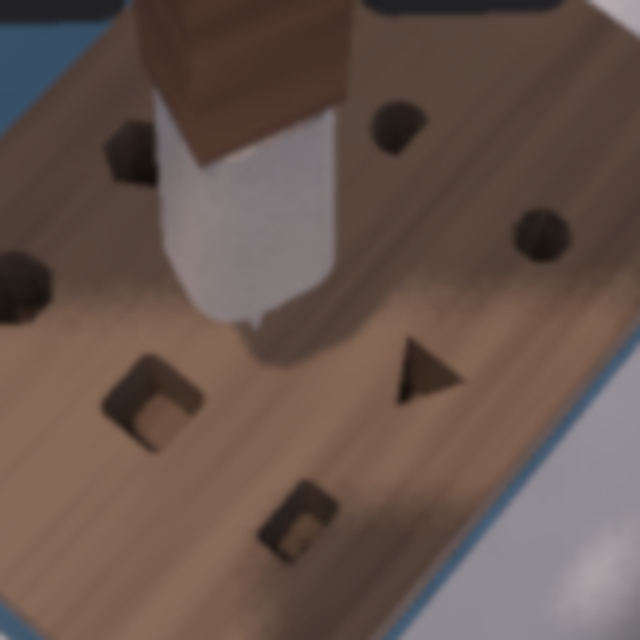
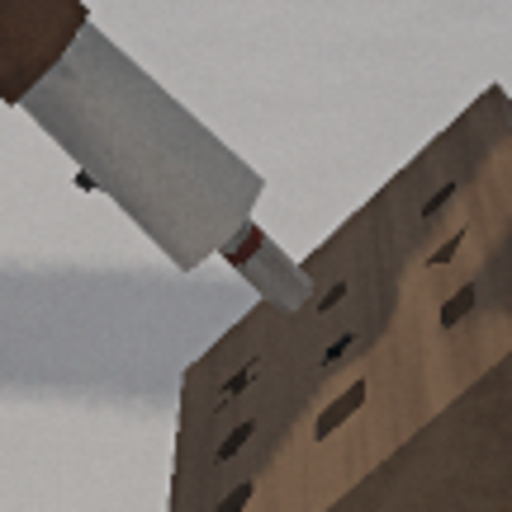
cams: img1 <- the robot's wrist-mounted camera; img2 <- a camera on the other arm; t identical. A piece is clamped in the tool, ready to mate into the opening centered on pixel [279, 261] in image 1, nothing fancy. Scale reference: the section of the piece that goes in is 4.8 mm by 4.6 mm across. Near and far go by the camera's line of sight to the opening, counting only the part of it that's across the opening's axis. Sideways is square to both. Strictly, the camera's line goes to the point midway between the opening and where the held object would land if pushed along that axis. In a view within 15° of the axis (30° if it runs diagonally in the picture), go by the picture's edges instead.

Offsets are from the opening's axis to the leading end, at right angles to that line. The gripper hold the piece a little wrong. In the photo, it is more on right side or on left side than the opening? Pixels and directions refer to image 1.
Left side
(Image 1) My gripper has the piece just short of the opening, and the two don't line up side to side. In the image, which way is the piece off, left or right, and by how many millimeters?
Left, 2 mm
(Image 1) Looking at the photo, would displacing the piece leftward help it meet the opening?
No
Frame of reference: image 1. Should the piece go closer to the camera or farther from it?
Farther
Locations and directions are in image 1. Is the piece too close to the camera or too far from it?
Too close
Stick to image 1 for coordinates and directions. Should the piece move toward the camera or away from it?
away
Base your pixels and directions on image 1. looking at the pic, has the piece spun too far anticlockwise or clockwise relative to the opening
clockwise
